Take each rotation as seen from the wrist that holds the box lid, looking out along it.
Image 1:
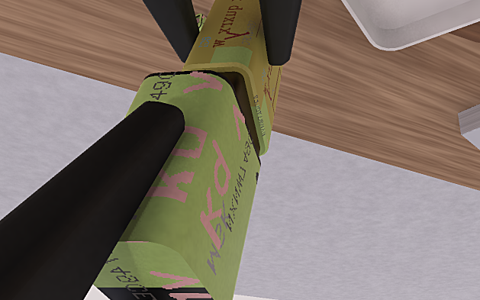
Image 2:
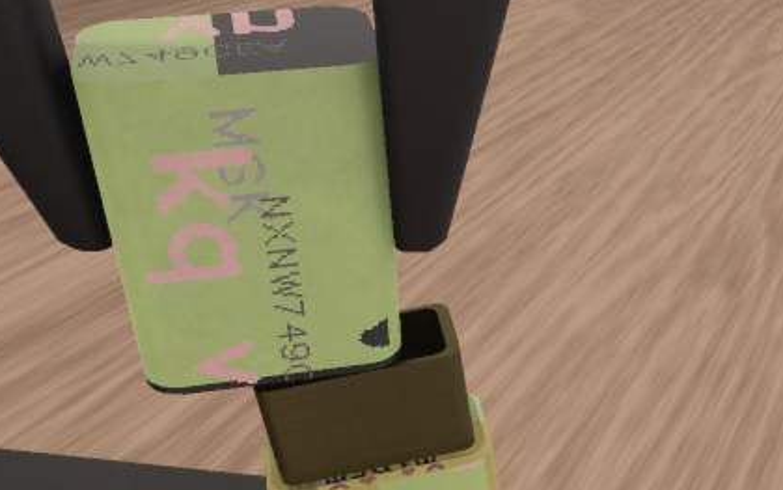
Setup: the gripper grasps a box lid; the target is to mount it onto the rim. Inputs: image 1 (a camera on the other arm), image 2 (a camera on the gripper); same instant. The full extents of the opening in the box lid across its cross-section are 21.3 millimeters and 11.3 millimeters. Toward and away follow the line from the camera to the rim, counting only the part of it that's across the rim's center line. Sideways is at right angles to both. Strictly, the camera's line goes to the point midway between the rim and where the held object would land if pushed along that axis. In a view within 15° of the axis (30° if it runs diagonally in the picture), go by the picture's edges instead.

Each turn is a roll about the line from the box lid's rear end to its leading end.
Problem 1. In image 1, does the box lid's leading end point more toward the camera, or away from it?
away

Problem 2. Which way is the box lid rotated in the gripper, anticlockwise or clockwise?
anticlockwise
